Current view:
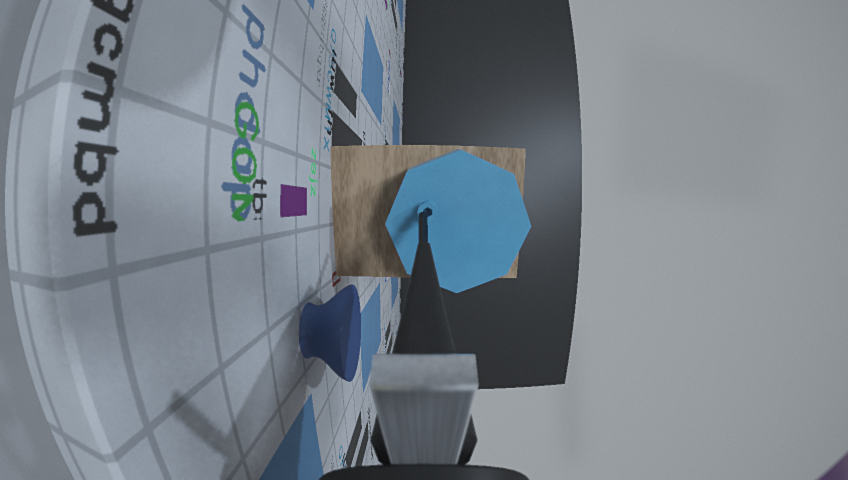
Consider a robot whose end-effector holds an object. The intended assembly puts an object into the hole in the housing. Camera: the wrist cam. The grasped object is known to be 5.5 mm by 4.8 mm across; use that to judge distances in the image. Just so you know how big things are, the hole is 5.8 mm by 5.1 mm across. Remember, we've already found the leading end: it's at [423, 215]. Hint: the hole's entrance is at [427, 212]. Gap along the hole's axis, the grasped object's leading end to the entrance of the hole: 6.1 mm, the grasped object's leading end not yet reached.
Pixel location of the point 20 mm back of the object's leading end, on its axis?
[423, 236]
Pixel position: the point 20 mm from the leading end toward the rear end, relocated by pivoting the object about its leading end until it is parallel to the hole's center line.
[422, 223]
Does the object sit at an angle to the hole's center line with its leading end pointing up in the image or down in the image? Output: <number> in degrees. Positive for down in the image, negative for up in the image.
-22
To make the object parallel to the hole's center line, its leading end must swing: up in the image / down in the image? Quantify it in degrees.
Down, 22°
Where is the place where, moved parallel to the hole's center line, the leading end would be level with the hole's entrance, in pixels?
[423, 212]
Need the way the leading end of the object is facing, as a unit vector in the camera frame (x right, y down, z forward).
[0.00, -0.61, 0.79]
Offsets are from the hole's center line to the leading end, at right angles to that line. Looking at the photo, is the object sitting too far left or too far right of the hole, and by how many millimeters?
Too far left, 2 mm
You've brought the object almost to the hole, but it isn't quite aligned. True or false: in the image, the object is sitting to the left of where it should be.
True
